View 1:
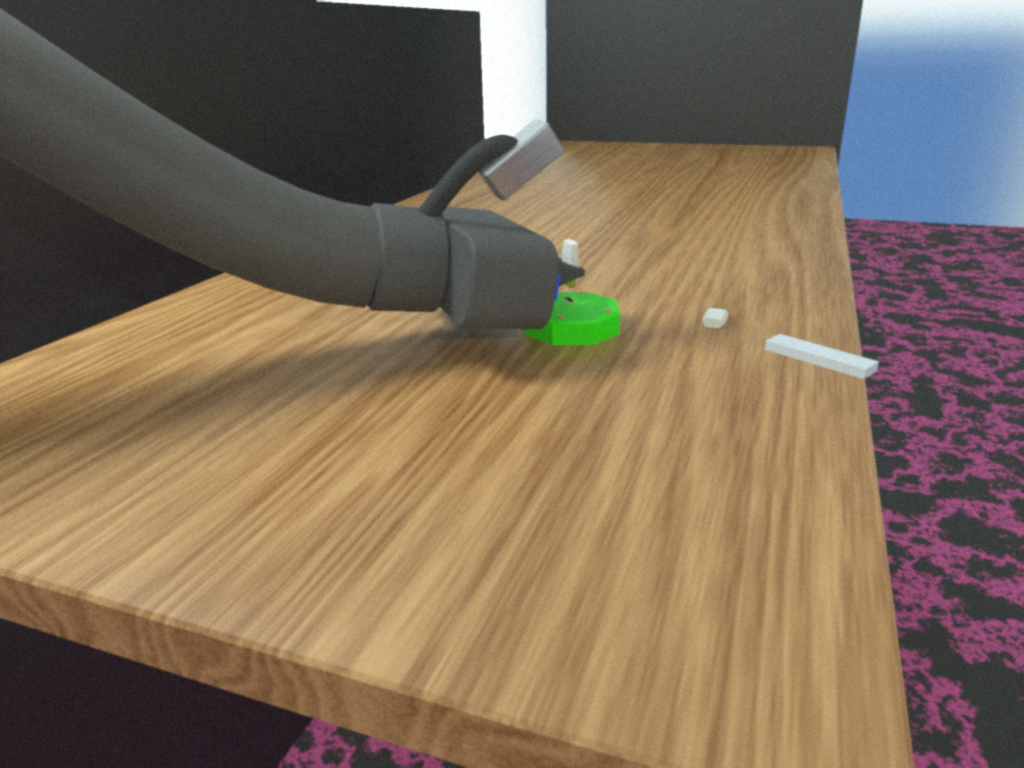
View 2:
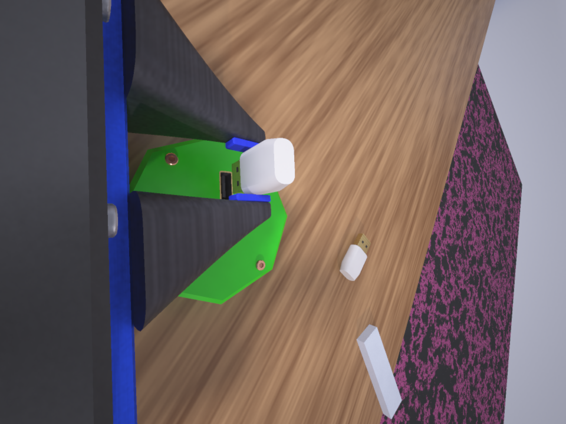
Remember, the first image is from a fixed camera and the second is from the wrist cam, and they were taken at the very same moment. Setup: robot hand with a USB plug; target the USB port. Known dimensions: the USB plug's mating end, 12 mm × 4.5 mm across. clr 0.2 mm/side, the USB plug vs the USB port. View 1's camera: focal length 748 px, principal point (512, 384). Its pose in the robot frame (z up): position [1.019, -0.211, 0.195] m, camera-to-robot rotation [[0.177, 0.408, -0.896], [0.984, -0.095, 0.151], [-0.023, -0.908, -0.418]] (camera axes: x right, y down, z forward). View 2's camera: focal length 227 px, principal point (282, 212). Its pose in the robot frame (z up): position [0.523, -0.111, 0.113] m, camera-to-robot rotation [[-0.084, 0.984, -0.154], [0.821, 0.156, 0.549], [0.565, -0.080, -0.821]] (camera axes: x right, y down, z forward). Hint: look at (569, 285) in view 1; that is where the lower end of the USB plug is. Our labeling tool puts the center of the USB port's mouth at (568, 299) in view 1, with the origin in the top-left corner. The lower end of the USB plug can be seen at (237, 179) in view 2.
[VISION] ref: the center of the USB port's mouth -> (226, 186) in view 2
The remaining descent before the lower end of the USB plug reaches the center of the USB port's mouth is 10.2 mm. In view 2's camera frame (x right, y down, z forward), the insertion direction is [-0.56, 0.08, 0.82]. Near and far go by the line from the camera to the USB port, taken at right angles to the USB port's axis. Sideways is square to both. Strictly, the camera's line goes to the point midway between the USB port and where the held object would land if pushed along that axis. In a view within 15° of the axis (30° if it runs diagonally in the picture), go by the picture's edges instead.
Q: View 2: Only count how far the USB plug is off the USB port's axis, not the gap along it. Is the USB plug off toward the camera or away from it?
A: away
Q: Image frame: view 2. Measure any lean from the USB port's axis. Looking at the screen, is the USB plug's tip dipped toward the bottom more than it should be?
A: No
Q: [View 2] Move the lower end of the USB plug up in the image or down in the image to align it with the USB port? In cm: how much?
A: down, 0.07 cm
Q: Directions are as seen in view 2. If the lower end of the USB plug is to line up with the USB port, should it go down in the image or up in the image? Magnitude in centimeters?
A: down, 0.07 cm
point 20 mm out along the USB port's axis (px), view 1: (569, 273)
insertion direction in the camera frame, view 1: [0.02, 0.91, 0.42]
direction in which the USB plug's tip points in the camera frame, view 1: [0.00, 0.89, 0.46]
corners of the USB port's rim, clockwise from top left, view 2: (220, 172), (231, 173), (232, 200), (221, 200)
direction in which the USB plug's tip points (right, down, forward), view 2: [-0.57, 0.03, 0.82]
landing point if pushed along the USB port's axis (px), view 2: (227, 183)
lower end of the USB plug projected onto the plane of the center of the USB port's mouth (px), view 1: (569, 298)
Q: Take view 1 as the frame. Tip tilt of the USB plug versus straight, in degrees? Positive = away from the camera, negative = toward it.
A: +2°
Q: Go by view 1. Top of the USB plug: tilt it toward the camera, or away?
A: Away
